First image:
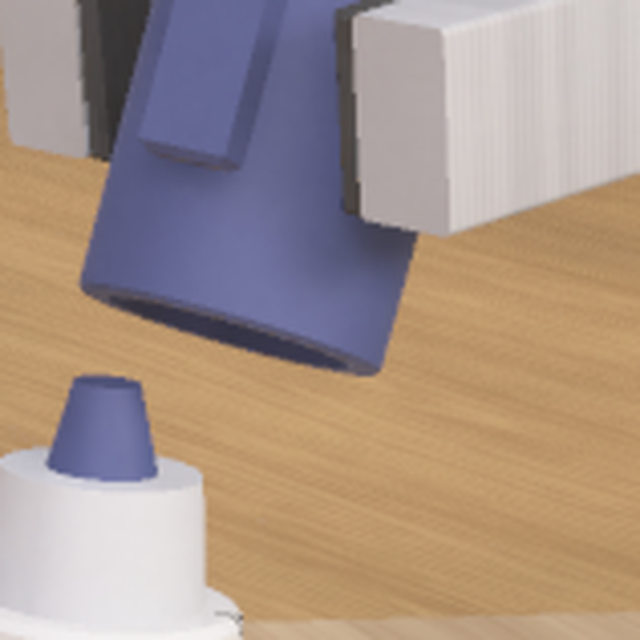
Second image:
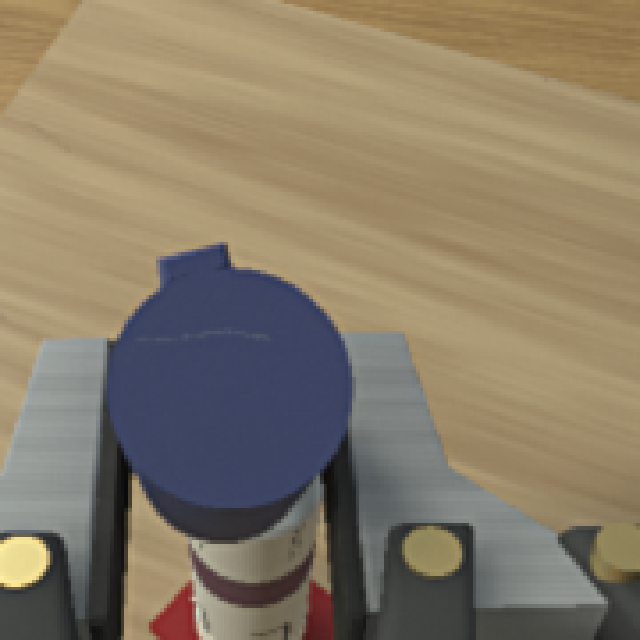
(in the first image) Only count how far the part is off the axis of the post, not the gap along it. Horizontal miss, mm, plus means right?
6.9 mm

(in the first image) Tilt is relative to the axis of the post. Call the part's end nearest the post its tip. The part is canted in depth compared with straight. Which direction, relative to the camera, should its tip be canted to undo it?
Away from the camera

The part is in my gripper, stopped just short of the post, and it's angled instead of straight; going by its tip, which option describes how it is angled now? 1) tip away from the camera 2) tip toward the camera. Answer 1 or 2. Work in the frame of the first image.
2

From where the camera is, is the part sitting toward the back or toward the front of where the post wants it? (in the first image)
back

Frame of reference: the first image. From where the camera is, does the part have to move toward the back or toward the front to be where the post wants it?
front

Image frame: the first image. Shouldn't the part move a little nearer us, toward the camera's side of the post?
Yes

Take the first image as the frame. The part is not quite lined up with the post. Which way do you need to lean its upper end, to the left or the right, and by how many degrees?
To the left, 11°

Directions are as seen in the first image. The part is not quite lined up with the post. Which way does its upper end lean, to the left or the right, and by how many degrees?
To the right, 11°

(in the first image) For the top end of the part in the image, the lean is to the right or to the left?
right
